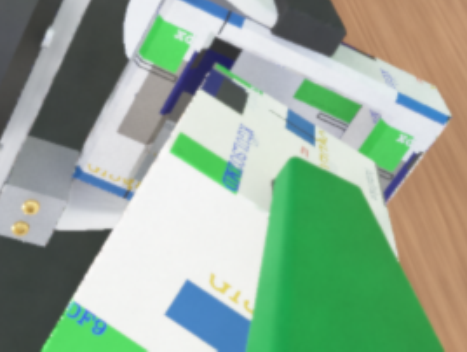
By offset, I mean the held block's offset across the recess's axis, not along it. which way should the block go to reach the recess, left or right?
right

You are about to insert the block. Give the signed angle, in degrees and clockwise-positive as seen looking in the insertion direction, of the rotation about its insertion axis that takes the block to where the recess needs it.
-2.1°

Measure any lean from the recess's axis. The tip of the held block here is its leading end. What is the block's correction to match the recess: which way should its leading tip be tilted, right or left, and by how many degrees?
Left, 6.5 degrees

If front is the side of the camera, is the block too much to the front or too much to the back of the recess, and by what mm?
Too much to the back, 2.8 mm.

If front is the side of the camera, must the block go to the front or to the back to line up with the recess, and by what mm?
To the front, 2.8 mm.

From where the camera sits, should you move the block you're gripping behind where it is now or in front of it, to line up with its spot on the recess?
In front

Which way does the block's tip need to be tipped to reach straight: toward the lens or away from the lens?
Toward the lens, by 14.2°.

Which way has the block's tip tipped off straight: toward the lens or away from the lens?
Away from the lens, by 14.2°.
